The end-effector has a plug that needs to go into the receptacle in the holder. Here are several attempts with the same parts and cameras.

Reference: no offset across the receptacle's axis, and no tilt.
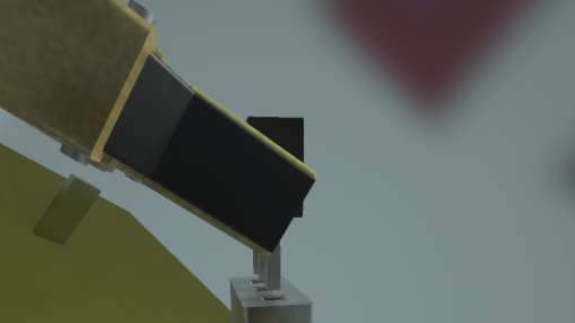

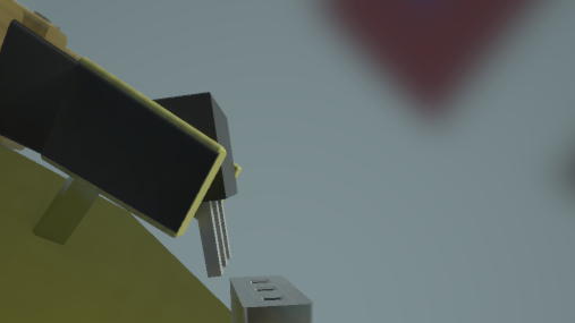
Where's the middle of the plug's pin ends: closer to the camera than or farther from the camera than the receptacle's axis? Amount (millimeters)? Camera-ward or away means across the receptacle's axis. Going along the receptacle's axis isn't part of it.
Closer, 0.9 mm
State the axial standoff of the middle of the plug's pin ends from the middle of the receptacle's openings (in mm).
7.2 mm
